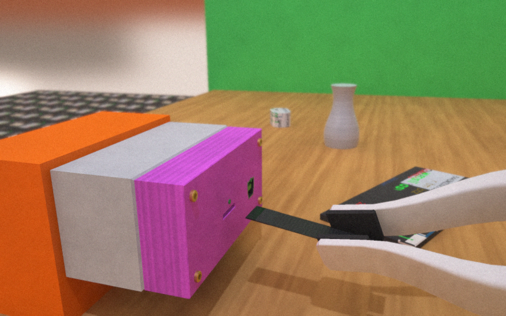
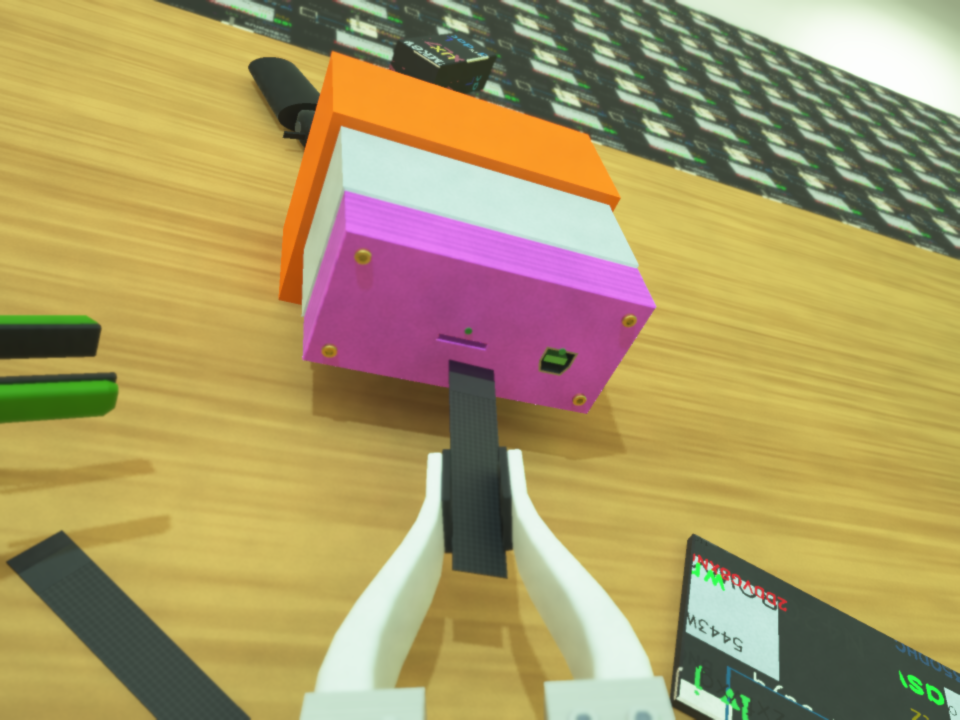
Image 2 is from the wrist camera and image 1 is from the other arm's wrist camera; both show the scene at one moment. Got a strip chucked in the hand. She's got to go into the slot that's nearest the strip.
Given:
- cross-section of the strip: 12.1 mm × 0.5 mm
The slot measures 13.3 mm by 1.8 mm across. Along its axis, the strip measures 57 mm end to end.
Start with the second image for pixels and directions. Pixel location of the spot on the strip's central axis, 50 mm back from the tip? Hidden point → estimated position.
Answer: [478, 543]
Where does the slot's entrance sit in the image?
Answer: [462, 342]
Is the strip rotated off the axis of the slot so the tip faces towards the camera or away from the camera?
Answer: towards
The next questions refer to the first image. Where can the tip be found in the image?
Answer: [251, 211]
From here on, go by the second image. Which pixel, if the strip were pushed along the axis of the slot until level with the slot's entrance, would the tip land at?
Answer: [466, 342]
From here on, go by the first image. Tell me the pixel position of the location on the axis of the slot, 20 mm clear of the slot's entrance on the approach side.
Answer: [277, 216]
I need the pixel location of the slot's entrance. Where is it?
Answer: [229, 210]
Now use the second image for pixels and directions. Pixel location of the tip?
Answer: [471, 365]
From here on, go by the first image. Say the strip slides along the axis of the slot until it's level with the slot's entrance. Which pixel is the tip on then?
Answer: [230, 209]
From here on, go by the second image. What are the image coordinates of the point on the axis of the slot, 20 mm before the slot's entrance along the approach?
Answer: [473, 395]
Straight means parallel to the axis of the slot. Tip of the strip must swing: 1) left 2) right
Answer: 1
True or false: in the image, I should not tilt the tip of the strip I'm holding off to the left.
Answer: False
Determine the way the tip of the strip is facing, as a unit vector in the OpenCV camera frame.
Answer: [-0.04, -0.74, 0.67]
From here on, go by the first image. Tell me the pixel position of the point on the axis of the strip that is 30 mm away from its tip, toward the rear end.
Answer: [324, 232]
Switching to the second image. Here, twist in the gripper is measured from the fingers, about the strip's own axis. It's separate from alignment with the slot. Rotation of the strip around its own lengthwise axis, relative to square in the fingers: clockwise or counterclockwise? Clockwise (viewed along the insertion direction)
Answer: clockwise
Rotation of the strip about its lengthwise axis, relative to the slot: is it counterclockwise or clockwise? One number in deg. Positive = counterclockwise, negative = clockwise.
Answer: 0
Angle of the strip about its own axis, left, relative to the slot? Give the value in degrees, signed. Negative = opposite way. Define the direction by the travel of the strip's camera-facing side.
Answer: 0
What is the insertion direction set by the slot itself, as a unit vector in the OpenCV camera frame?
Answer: [-0.14, -0.66, 0.74]
